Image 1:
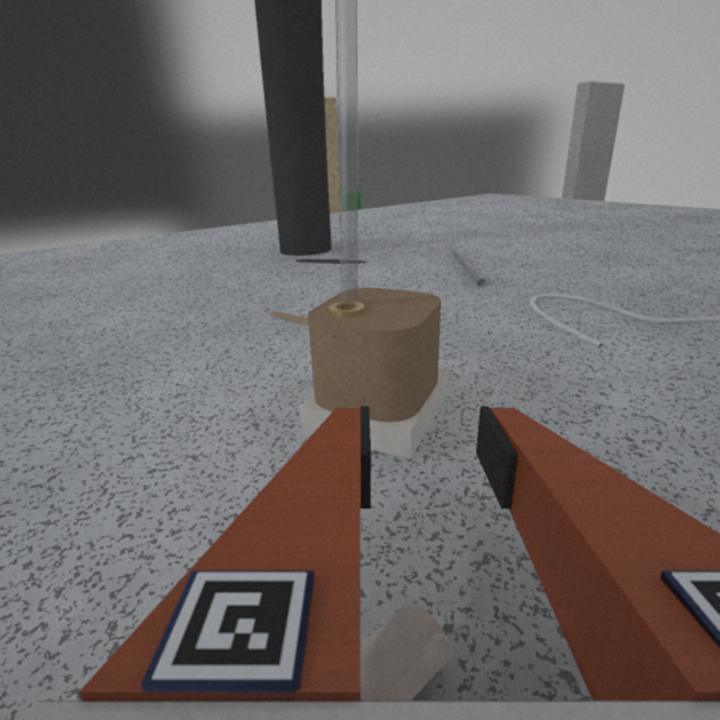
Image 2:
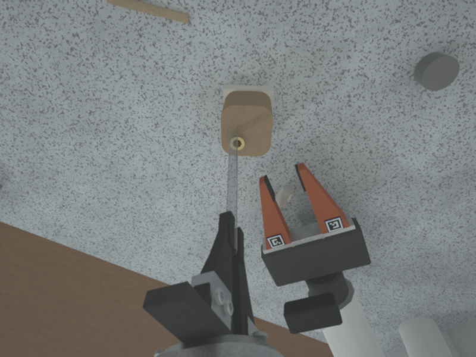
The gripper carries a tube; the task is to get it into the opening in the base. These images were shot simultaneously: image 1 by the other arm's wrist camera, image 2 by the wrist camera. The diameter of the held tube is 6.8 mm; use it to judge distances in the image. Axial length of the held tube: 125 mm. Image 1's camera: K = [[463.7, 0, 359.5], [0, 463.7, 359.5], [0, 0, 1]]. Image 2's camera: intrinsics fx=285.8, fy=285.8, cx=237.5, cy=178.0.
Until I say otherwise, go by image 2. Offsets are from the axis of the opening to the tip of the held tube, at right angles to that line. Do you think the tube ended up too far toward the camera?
Yes
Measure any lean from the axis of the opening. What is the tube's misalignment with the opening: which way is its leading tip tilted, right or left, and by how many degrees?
Left, 3 degrees
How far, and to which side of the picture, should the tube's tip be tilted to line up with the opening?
3° to the right
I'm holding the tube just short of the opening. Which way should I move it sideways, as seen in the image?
Right.
